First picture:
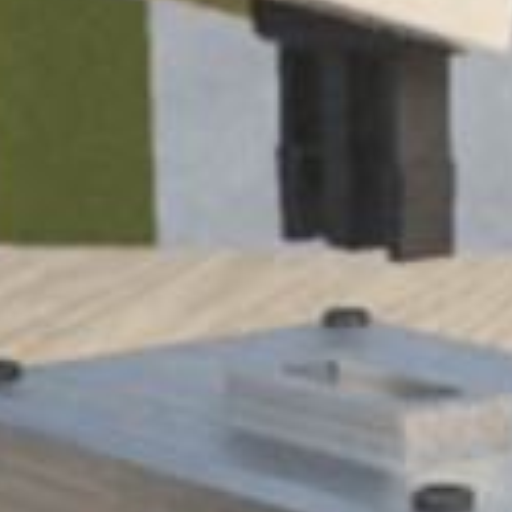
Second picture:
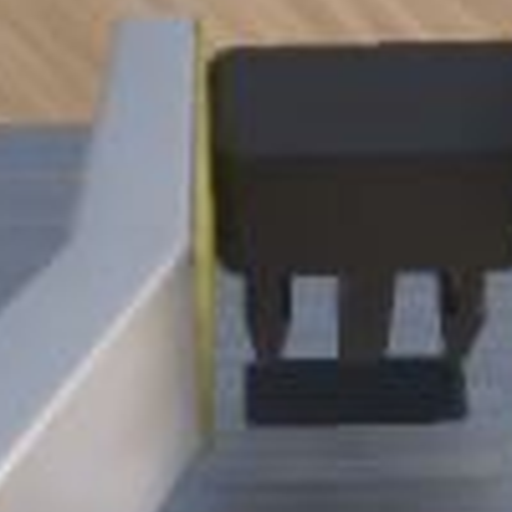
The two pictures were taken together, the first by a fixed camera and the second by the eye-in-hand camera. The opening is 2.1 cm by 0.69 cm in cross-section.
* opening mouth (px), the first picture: [369, 380]
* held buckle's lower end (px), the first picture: [366, 248]
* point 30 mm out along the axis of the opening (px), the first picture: [362, 51]
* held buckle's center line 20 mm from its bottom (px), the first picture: [361, 27]
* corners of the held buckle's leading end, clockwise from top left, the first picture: [280, 240], [335, 233], [455, 256], [399, 264]
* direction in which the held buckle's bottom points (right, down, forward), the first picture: [-0.01, 0.99, 0.15]
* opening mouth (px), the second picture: [354, 390]
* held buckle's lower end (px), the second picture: [360, 333]
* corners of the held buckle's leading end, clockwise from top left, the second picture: [255, 304], [460, 299], [467, 362], [256, 367]
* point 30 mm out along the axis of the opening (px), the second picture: [370, 230]
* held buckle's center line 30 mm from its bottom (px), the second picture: [379, 145]
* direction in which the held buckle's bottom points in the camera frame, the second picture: [0.01, 0.57, 0.82]
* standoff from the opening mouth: 12 mm
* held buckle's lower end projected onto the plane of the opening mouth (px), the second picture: [354, 390]
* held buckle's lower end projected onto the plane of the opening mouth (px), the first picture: [369, 380]
